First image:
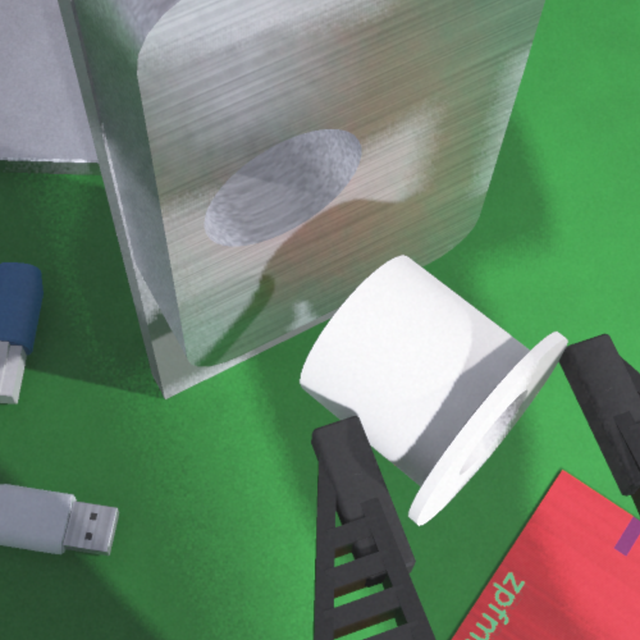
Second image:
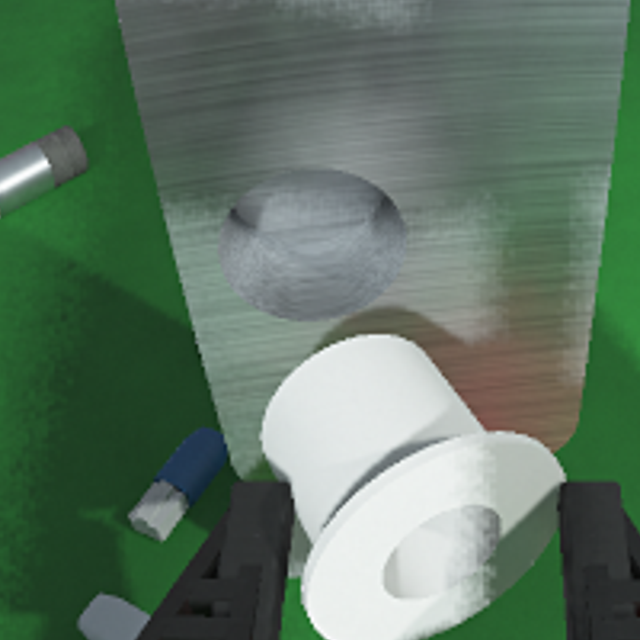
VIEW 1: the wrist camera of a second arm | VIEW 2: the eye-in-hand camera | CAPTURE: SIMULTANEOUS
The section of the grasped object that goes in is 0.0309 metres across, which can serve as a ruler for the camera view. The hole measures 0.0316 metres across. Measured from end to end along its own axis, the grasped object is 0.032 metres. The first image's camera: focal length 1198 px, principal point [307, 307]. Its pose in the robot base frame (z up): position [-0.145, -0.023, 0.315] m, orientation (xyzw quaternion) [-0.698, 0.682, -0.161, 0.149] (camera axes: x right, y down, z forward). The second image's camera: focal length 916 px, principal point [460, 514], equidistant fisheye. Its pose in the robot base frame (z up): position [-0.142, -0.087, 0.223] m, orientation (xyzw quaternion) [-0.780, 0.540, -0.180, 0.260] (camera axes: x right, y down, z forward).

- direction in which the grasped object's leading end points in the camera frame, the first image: [-0.75, -0.60, 0.29]
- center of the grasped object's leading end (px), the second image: [350, 413]
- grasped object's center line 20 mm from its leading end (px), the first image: [441, 391]
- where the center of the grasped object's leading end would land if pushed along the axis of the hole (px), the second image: [340, 323]
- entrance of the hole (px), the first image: [284, 190]
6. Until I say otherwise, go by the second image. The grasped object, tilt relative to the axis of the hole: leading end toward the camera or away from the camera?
away
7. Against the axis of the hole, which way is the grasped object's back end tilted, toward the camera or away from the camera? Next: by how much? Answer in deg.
2° toward
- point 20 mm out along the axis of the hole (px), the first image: [339, 279]
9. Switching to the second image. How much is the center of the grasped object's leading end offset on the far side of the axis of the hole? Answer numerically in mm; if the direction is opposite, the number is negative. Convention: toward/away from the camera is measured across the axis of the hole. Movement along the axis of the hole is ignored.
17.0
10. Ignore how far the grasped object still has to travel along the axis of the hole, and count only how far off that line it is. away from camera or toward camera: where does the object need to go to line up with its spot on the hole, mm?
toward camera, 17.0 mm
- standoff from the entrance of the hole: 22.2 mm
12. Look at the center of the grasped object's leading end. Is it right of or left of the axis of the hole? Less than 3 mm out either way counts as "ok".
right
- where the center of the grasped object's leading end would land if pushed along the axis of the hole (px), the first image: [298, 230]
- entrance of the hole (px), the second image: [312, 249]
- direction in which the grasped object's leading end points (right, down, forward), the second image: [-0.48, -0.69, 0.54]
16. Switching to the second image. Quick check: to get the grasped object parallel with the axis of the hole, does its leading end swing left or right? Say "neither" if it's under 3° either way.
right
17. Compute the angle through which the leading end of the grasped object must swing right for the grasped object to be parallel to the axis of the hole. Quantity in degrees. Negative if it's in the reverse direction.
19
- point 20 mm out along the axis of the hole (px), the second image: [318, 327]
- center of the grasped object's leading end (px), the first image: [356, 323]
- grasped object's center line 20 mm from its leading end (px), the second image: [405, 497]
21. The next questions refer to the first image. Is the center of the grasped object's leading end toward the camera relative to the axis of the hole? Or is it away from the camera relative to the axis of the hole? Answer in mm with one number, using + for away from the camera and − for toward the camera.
17.3
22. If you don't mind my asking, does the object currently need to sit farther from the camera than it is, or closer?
closer
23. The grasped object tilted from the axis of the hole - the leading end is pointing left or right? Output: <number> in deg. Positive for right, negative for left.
-19
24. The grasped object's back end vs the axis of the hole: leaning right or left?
right
